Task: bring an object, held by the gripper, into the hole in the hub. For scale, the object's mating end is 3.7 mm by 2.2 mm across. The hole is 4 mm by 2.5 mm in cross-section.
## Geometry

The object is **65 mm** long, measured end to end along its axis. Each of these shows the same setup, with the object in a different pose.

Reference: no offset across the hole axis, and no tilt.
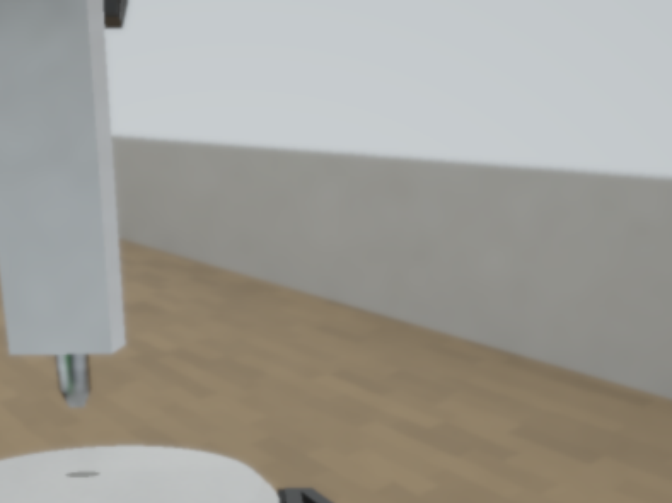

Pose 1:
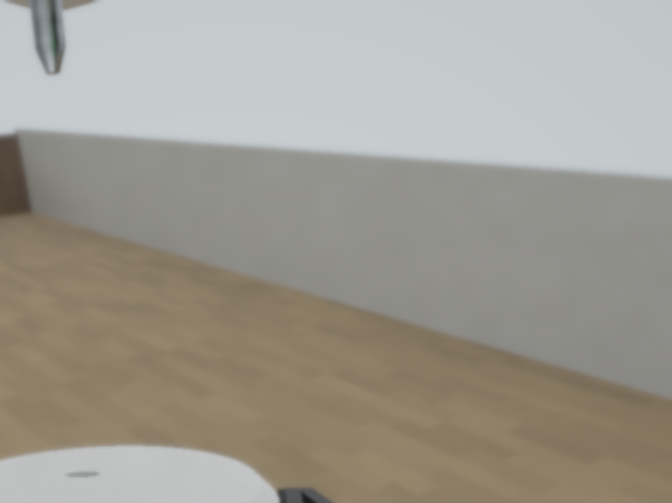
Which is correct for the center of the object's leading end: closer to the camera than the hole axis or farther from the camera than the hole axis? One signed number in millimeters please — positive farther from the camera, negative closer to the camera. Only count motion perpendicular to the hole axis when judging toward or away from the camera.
-1.2
